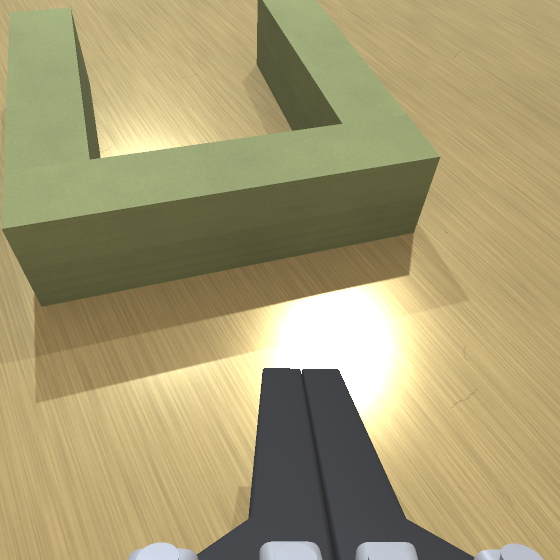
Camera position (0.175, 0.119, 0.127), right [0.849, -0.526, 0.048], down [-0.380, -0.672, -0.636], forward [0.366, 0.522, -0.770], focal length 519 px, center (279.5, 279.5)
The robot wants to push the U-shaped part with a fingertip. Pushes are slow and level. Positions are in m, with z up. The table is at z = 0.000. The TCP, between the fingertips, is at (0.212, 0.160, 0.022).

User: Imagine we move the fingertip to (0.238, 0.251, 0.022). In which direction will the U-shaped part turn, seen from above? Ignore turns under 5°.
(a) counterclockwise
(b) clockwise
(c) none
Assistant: c
